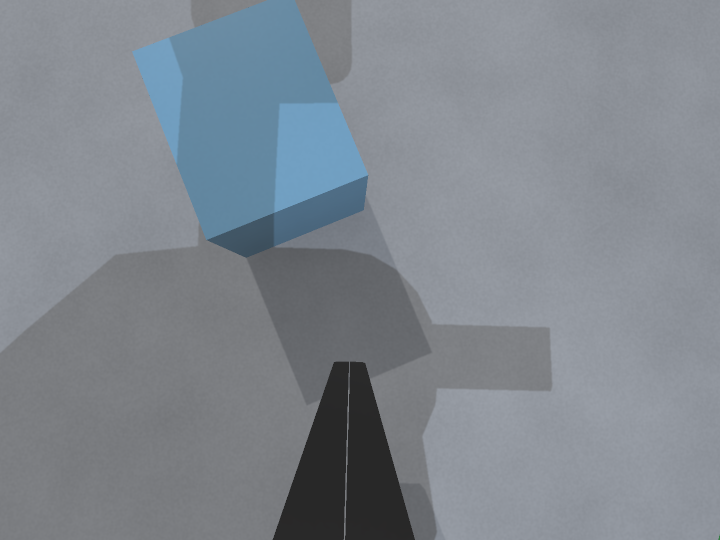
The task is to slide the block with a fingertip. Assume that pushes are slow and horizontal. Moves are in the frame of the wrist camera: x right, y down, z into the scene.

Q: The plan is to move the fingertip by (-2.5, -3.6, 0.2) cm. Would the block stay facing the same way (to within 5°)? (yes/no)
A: no

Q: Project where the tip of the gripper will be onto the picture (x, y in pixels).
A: (215, 173)

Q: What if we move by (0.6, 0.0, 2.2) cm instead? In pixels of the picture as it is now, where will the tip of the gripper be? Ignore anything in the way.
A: (376, 349)

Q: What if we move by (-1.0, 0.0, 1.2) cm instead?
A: (303, 357)
